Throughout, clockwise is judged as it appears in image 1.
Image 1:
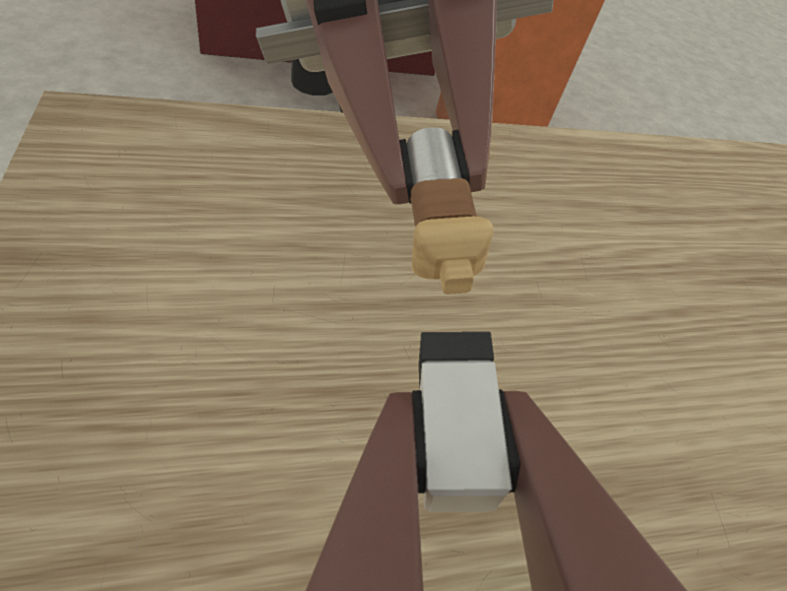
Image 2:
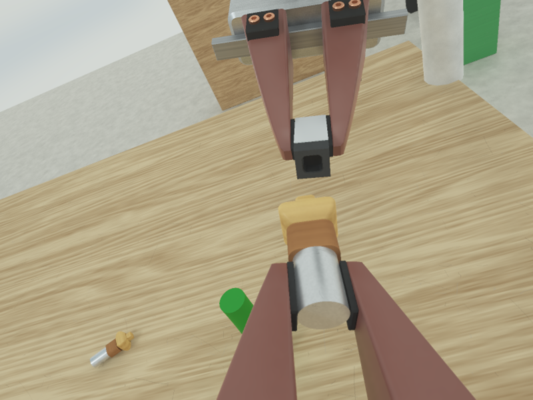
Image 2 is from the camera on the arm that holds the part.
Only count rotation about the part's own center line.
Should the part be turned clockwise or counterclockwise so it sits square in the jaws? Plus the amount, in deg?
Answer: 8° counterclockwise
